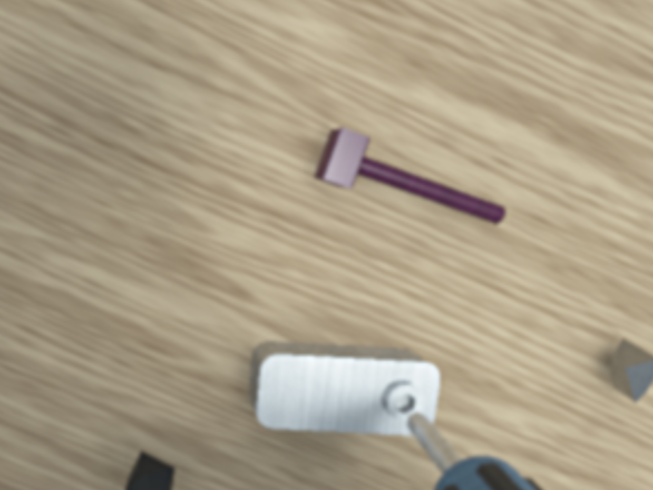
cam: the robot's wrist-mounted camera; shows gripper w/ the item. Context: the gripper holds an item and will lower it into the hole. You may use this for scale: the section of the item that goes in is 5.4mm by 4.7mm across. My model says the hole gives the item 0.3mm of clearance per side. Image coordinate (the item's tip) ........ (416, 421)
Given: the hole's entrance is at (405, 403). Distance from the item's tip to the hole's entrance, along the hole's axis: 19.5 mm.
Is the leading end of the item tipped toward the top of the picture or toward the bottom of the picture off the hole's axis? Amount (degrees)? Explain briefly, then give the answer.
Leading end at (416, 421)
30 mm back along its center line: (446, 458)
If it were straight, that would be at (453, 455)
The difference has a component of 3.2 px toward the bottom of the picture
At about 4.31 px/mm, that's 3.2 / 4.31 = 0.7 mm
Its back end leans asin(0.7 / 30) = 1° that way, so its leading end points toward the top of the picture
Answer: 1 degree up
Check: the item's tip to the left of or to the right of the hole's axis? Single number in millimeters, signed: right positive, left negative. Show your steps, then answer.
Leading end at (416, 421), hole at (405, 403)
Gap along the axis ≈ 19.5 mm
Pushed straight in, it lands at (396, 402)
Its miss has a component of 9.2 px left
Scale that way ≈ 3.64 px/mm
Offset = 9.2 / 3.64 = 2.5 mm
Answer: -2.5
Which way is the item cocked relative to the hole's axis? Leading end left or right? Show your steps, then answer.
Leading end at (416, 421)
30 mm back along its center line: (446, 458)
If it were straight, that would be at (453, 455)
The difference has a component of 6.8 px left
At about 4.43 px/mm, that's 6.8 / 4.43 = 1.5 mm
Its back end leans asin(1.5 / 30) = 3° that way, so its leading end points right
Answer: right
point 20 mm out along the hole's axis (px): (426, 422)
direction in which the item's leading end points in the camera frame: [0.00, -0.31, 0.95]
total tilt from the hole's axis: 3 degrees
